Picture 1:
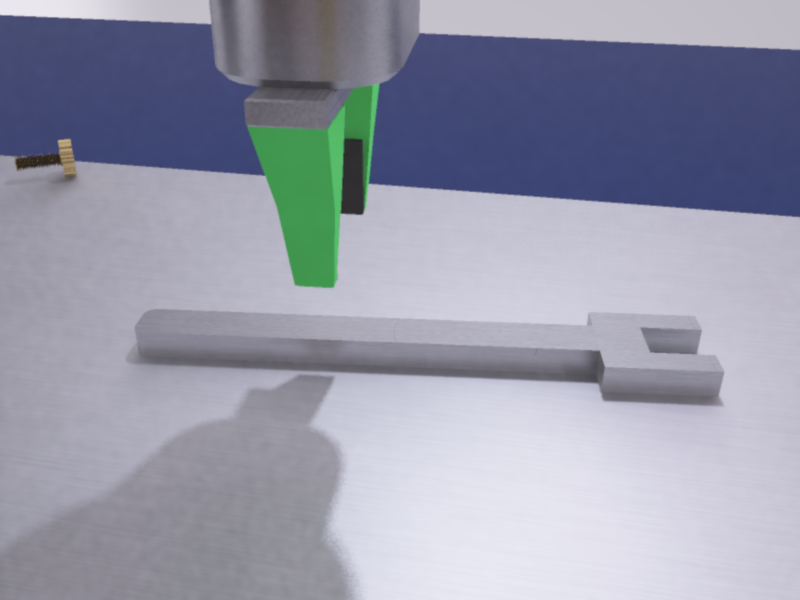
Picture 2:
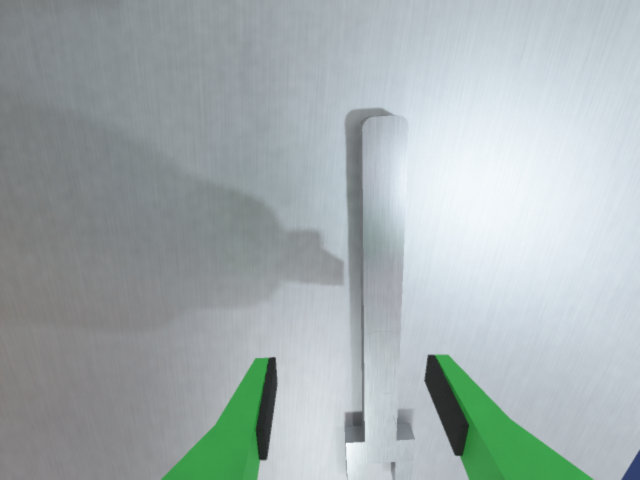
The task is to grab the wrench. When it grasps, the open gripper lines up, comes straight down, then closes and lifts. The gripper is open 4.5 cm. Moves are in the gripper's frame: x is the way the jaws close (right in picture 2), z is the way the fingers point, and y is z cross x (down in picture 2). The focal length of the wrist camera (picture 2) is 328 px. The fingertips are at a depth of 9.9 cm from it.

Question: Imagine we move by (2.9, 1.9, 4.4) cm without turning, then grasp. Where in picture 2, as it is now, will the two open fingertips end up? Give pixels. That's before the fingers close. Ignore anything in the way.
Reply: (354, 329) and (454, 327)

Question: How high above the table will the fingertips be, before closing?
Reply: 0.4 cm

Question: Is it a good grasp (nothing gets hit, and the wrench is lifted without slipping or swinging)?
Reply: Yes

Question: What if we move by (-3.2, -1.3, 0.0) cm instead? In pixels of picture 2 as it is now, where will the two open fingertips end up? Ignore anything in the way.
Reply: (164, 335) and (321, 333)

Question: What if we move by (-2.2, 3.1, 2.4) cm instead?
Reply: (233, 388) and (345, 386)

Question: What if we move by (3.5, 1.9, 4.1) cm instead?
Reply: (368, 334) and (470, 332)

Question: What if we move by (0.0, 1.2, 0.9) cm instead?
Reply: (281, 377) and (413, 374)

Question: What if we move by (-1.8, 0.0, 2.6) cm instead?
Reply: (237, 320) and (356, 318)

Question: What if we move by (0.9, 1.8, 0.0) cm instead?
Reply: (307, 412) and (447, 410)

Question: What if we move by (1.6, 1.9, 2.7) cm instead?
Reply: (328, 356) and (439, 354)

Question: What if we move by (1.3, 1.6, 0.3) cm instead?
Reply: (320, 401) and (456, 399)
